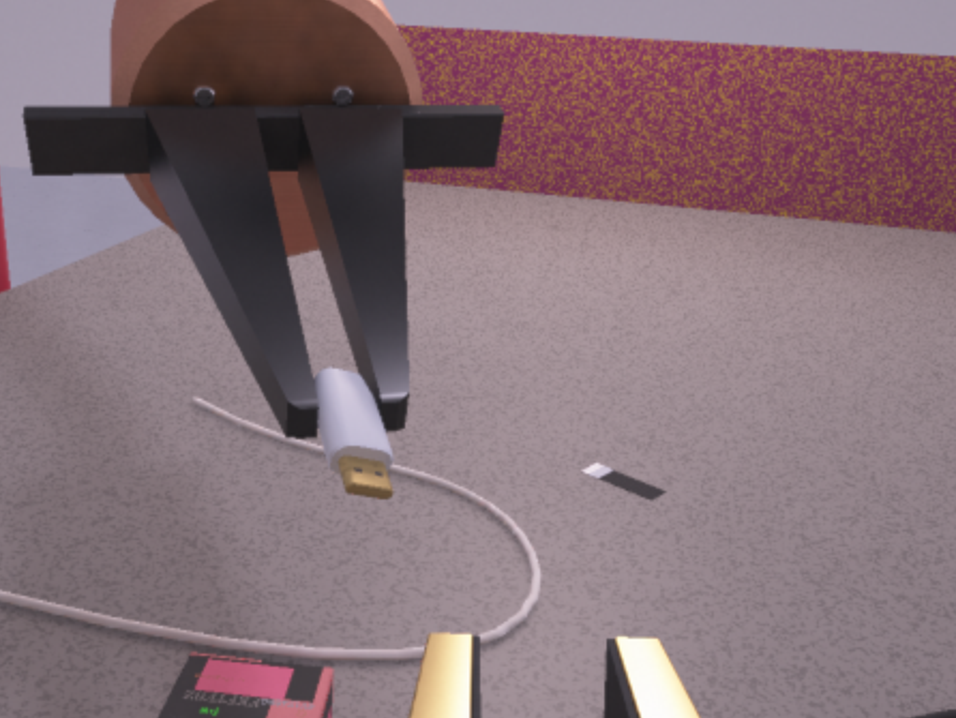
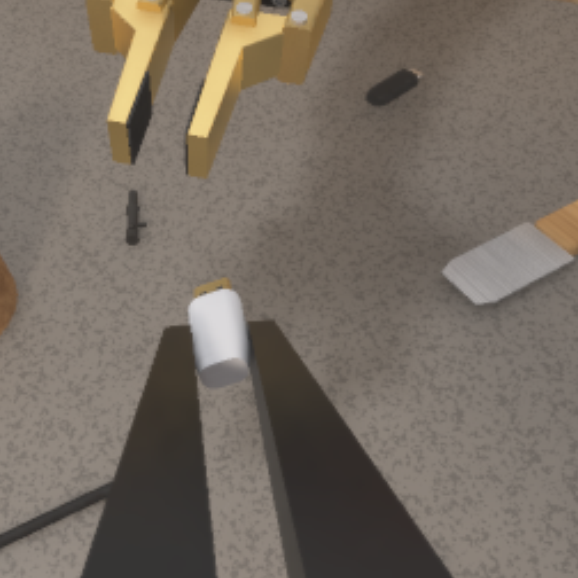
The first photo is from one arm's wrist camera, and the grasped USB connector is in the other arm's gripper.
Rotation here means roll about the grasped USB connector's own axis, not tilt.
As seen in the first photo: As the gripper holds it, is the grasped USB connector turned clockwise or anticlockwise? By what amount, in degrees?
19° clockwise
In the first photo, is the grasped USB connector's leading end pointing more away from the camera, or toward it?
Toward
